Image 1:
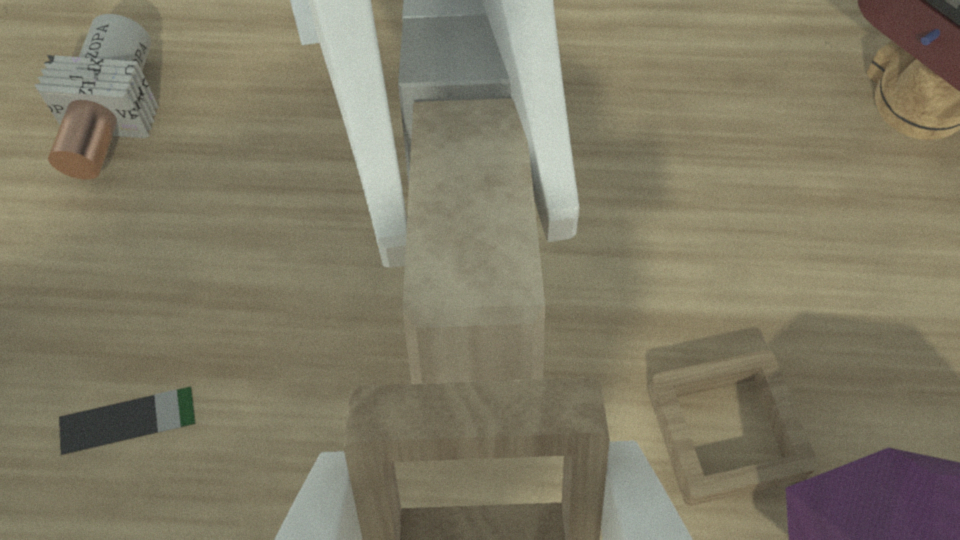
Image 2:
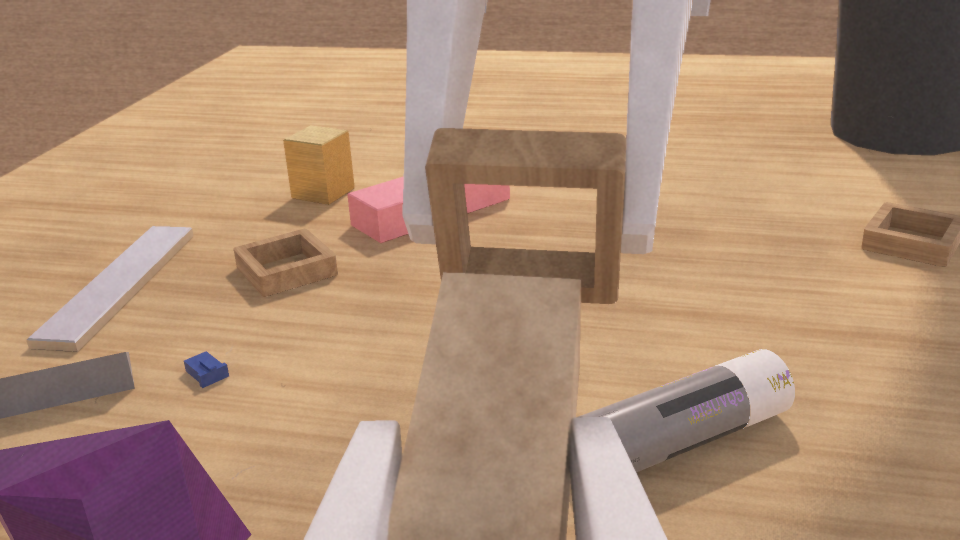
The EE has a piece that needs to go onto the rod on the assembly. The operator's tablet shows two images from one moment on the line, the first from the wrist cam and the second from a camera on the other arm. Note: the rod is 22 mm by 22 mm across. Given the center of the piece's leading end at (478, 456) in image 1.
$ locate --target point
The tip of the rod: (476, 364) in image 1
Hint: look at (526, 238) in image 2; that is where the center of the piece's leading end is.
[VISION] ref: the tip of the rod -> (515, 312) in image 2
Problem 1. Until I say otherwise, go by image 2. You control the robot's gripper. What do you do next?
It's lined up and straight, so push it straight on.
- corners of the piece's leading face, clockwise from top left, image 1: (348, 385), (601, 375), (589, 517), (374, 525)
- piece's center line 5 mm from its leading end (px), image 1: (479, 485)
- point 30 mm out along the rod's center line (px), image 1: (480, 528)
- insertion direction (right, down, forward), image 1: [-0.02, -0.68, 0.74]
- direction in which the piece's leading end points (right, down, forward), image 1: [-0.02, -0.68, 0.74]
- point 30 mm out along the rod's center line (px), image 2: (532, 193)
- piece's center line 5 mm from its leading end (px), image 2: (529, 219)
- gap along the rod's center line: 18 mm
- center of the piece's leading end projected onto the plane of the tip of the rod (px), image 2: (515, 312)
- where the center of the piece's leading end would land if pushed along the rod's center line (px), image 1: (476, 364)
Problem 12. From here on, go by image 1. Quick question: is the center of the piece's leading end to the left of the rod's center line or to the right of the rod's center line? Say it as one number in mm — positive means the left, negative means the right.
0
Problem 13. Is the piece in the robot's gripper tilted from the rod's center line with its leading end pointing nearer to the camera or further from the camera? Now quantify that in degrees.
0°
